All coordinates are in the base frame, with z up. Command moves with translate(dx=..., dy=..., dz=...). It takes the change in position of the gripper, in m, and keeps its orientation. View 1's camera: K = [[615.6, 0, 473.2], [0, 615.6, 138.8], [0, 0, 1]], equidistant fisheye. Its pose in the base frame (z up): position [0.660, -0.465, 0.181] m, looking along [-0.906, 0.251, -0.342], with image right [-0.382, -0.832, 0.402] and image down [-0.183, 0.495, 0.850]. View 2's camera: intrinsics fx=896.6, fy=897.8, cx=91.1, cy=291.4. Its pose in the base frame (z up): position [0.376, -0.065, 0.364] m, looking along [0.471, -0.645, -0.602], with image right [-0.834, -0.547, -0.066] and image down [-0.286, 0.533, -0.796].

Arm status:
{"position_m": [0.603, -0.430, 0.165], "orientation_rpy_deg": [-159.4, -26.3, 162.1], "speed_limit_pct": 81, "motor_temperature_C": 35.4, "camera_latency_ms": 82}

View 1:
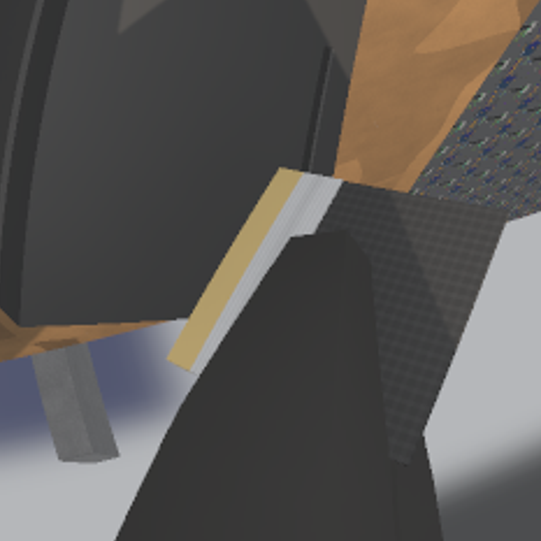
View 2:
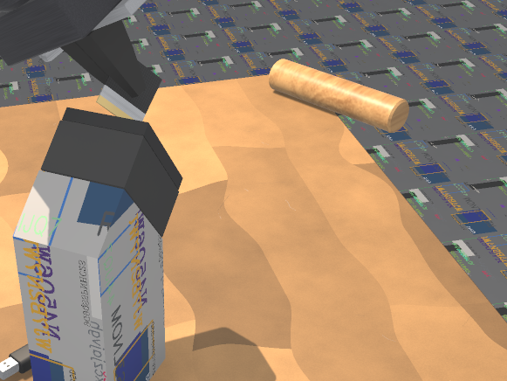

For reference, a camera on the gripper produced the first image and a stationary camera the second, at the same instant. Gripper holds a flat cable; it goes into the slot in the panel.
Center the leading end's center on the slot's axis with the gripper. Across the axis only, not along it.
translate(dx=-0.015, dy=-0.010, dz=-0.012)
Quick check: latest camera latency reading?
82 ms
